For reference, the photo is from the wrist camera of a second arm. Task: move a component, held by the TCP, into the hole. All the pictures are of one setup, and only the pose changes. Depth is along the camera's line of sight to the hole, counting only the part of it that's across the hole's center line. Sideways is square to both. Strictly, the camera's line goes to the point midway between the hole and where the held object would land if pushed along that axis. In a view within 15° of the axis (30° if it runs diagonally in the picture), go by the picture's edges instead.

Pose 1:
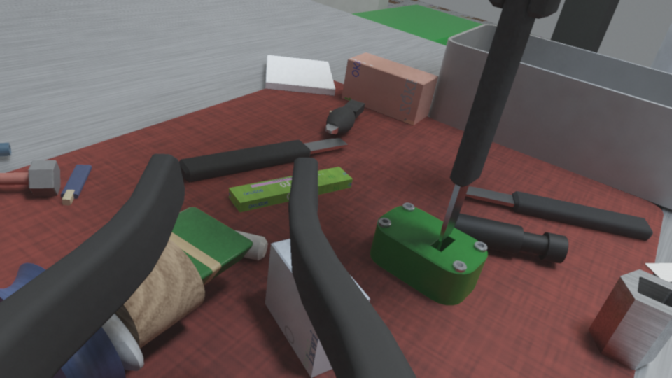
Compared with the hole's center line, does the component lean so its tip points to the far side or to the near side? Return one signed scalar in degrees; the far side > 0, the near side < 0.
0
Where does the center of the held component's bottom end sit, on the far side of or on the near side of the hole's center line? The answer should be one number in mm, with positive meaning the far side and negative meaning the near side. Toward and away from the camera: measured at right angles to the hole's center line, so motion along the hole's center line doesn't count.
0.0
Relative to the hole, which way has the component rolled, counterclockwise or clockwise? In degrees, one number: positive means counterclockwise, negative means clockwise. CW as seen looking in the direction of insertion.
0

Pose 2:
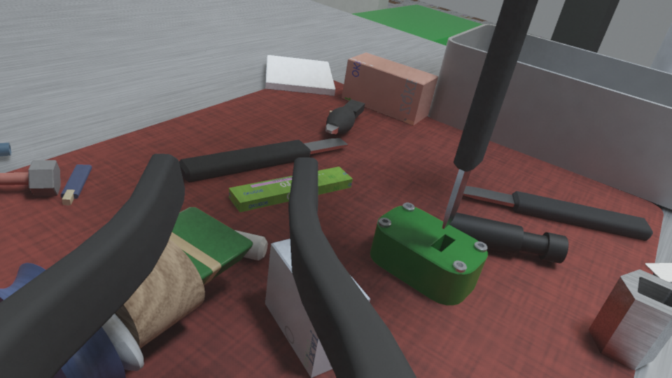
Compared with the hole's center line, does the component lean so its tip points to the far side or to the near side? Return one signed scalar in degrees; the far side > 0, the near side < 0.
0
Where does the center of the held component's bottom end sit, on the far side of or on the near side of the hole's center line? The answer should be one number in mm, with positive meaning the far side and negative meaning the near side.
-2.1
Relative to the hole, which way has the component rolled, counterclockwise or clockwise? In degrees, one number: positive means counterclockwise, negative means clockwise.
5

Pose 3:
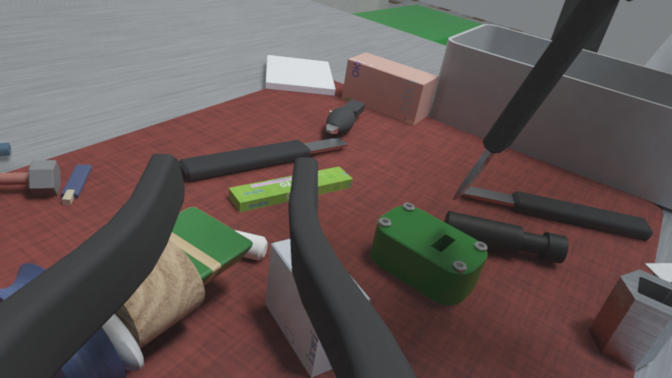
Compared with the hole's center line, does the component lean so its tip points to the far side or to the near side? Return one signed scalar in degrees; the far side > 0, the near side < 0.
6
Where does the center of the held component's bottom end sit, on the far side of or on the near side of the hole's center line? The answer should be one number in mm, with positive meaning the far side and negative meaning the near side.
11.5
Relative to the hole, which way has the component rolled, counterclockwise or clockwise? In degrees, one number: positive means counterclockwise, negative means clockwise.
0

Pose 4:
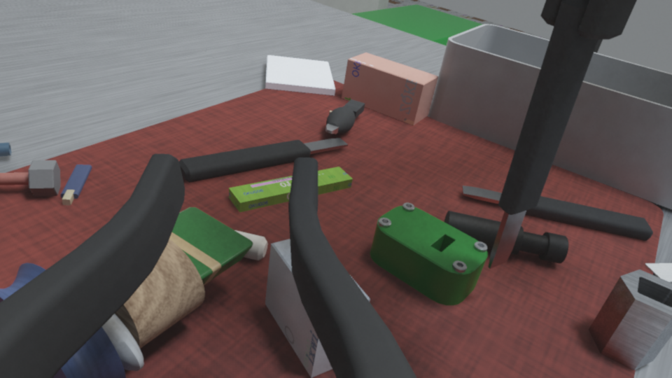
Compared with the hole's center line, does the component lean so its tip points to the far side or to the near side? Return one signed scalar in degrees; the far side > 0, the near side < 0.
4
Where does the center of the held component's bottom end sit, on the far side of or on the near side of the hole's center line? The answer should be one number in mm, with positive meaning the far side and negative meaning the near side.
-6.9
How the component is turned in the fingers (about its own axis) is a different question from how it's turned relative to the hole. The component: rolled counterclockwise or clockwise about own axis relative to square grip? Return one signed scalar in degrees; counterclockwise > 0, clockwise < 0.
0
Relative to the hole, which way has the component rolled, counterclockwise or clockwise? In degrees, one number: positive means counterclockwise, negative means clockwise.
-20

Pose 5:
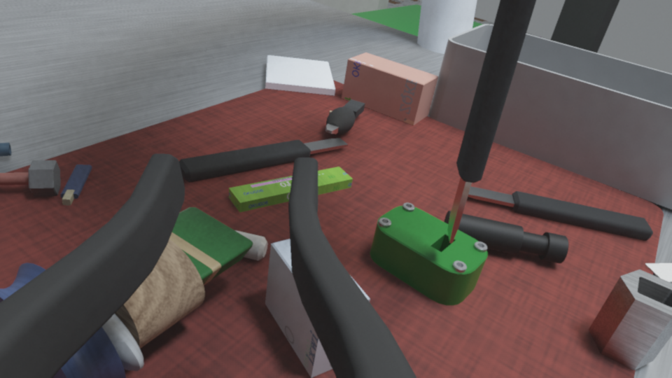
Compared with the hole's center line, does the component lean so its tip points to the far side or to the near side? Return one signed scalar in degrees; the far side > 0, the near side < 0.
0
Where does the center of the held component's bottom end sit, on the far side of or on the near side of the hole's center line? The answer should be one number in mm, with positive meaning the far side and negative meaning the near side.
-10.9
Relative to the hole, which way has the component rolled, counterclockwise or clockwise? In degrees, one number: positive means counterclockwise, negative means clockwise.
34

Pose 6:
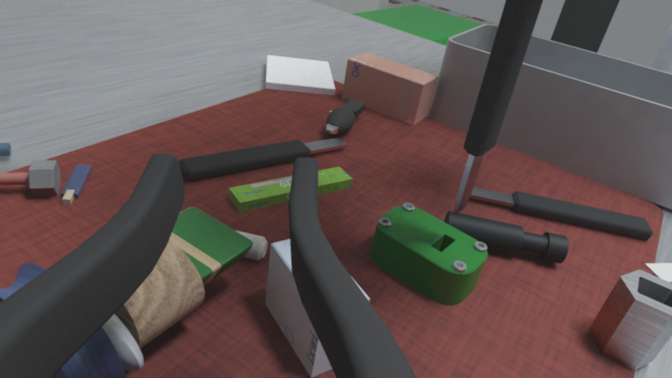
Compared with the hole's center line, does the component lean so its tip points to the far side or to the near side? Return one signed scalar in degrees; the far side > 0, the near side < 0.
2
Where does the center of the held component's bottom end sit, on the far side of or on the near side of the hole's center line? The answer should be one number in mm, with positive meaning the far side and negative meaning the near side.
1.1
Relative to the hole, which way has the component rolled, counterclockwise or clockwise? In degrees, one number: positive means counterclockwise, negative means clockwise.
0

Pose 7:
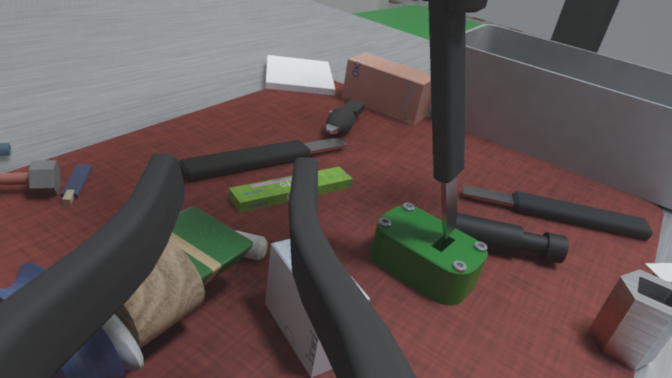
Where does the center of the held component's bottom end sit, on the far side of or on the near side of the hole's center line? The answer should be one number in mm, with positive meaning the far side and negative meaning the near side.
2.6
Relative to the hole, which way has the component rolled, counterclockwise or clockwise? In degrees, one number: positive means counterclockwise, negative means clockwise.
3

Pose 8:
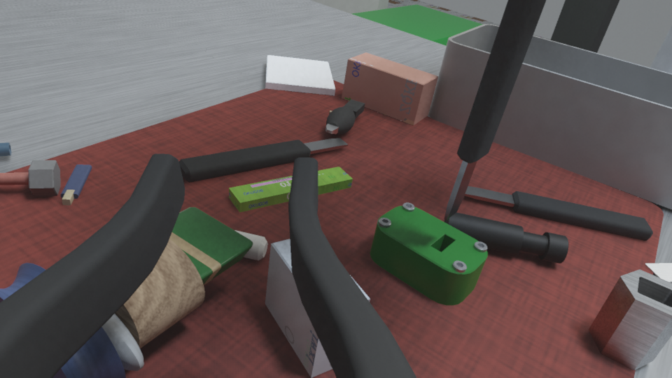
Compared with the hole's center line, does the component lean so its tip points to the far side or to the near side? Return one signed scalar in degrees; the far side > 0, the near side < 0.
2
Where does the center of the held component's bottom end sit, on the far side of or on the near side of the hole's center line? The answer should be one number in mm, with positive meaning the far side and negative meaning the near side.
-2.3
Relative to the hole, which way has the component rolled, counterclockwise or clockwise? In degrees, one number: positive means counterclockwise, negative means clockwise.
0
